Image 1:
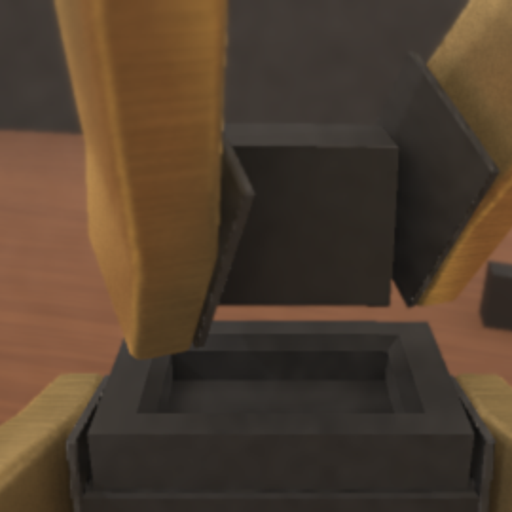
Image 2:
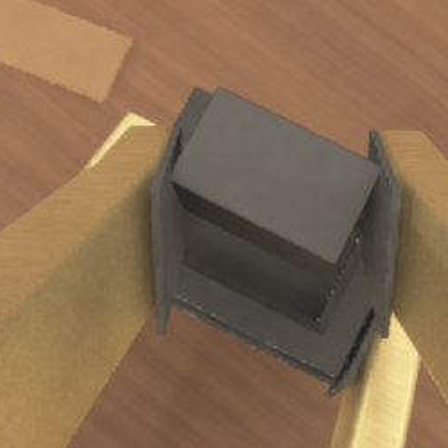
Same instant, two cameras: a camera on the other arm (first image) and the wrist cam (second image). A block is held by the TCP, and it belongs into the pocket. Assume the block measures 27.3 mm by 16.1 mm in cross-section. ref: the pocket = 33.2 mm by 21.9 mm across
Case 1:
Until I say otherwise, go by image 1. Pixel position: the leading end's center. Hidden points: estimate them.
[284, 285]
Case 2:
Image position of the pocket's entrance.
[280, 369]
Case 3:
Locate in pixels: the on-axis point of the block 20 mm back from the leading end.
[285, 143]
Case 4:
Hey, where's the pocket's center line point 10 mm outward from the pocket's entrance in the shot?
[280, 303]
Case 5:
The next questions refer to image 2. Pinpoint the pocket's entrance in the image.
[263, 226]
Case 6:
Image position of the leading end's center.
[273, 202]
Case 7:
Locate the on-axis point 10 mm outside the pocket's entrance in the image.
[263, 216]
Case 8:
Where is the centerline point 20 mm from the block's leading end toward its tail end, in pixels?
[275, 174]
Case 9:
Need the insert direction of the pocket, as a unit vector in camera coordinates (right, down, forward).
[-0.01, 0.20, 0.98]
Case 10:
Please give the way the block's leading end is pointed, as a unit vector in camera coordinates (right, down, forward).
[-0.01, 0.20, 0.98]
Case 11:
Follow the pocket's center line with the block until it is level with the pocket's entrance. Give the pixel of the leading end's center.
[273, 215]
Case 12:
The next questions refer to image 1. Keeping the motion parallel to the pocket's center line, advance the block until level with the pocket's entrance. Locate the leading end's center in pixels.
[284, 361]
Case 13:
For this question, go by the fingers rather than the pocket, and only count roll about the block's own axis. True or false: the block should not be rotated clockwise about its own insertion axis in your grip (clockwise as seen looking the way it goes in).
True
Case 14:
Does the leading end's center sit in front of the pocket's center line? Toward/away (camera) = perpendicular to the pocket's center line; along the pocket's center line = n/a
no
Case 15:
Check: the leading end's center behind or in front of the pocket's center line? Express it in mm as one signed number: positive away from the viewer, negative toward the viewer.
2.6
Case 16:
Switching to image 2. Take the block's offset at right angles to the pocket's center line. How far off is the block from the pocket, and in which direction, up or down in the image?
2.1 mm up
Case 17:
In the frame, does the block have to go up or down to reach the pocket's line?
It has to go down in the frame.
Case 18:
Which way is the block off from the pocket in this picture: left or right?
right
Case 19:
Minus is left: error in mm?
1.7 mm
